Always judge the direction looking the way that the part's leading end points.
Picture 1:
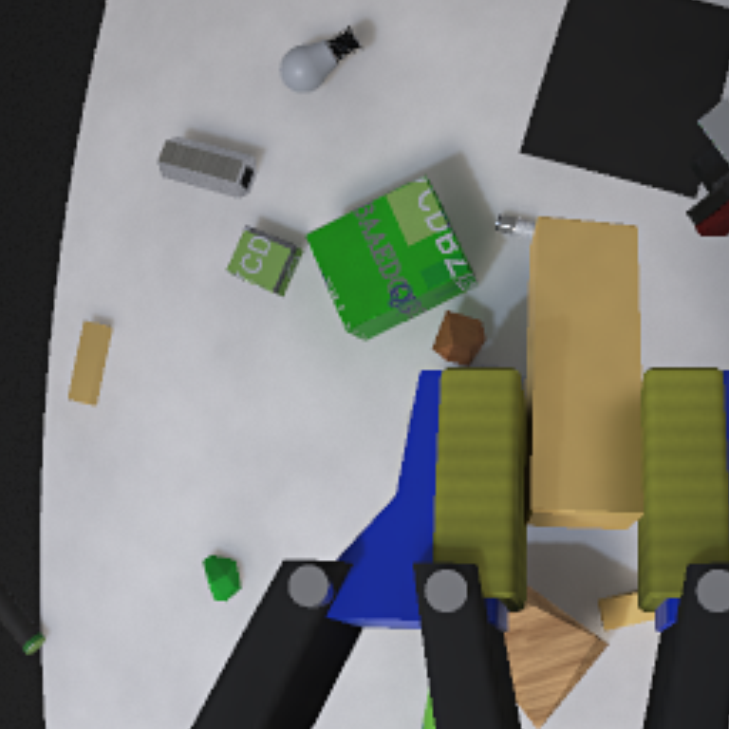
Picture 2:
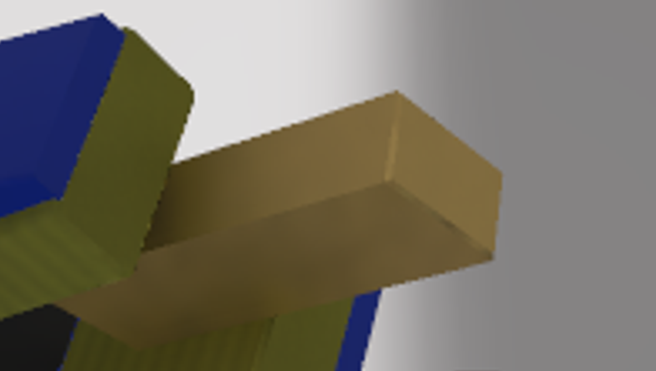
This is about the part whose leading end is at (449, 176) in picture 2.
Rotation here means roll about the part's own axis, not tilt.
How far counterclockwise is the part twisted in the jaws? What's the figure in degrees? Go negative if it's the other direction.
-10
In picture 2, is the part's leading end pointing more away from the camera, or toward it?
Toward
